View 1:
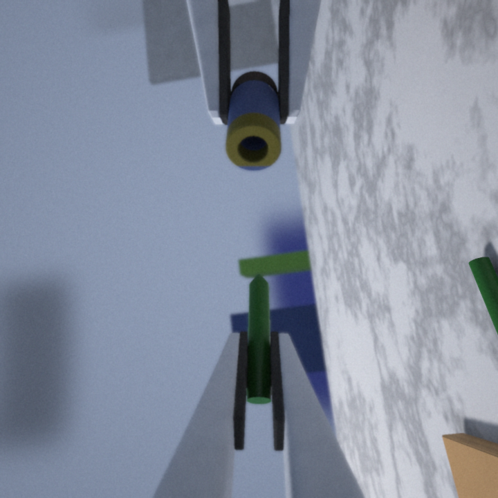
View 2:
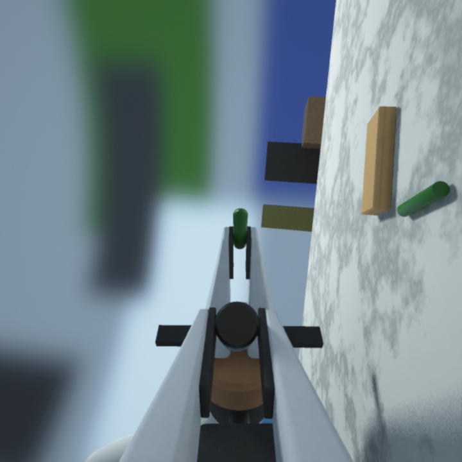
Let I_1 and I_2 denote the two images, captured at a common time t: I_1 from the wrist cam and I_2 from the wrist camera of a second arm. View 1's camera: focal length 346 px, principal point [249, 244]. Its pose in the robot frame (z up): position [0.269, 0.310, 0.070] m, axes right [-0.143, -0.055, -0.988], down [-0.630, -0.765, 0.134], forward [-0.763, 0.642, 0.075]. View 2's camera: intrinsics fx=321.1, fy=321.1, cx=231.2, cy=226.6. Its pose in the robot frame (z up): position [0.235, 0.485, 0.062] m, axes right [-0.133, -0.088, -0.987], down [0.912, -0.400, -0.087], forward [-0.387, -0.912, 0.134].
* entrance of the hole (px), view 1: [253, 149]
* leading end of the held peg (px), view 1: [259, 275]
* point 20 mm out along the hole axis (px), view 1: [252, 216]
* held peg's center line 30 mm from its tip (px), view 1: [259, 370]
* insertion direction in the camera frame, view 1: [0.02, -0.77, 0.63]
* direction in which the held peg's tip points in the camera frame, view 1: [0.02, -0.77, 0.63]
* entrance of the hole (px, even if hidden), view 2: [236, 332]
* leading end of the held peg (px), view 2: [240, 210]
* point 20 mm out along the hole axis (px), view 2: [236, 336]
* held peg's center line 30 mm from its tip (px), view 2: [239, 238]
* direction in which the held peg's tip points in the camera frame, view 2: [-0.01, -0.39, -0.92]
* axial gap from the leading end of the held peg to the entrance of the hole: 1.2 mm
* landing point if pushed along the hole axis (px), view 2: [240, 209]
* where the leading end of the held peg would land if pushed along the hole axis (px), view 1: [259, 271]

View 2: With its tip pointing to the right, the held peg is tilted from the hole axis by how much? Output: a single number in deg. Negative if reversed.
0

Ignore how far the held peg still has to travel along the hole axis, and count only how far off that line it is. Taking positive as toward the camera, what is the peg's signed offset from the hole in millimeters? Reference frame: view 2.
-45.8 mm

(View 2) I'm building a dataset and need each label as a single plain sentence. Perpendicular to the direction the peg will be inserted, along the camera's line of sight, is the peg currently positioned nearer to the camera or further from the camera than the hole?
It is positioned further from the camera.
